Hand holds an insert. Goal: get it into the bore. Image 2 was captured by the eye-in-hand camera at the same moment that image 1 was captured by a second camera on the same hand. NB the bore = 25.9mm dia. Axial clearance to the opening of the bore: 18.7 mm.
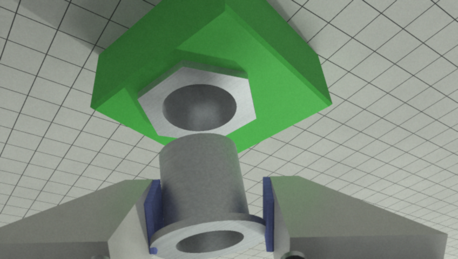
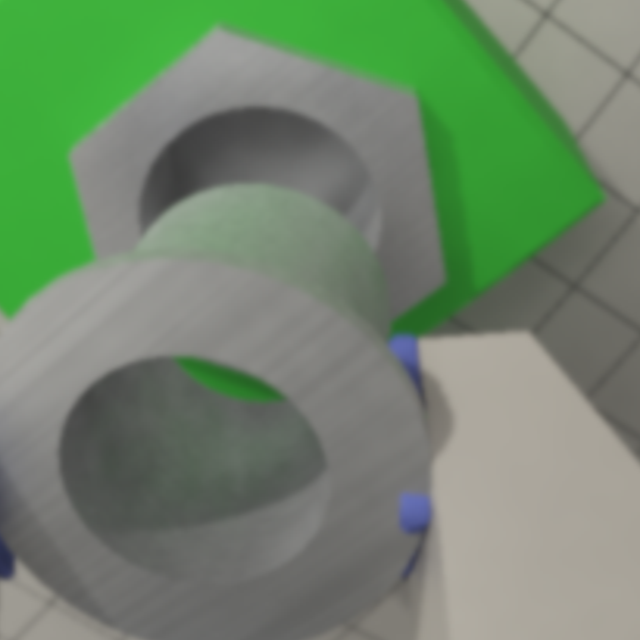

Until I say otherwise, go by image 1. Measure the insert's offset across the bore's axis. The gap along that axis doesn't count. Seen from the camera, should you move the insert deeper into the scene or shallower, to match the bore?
Deeper
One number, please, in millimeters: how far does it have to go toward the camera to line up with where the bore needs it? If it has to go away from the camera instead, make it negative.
-0.6 mm
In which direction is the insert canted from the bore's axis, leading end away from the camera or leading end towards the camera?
towards
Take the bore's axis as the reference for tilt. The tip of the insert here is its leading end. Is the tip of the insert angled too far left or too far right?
Too far left
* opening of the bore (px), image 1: (199, 109)
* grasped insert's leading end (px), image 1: (198, 153)
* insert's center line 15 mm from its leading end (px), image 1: (204, 197)
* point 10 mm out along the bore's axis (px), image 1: (200, 132)
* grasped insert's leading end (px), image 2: (256, 310)
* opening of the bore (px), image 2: (259, 220)
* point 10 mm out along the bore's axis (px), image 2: (251, 262)
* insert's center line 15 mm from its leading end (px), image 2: (226, 386)
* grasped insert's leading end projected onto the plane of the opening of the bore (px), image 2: (269, 226)
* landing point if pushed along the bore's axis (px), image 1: (196, 108)
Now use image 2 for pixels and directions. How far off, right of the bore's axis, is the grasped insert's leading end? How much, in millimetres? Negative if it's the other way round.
1.1
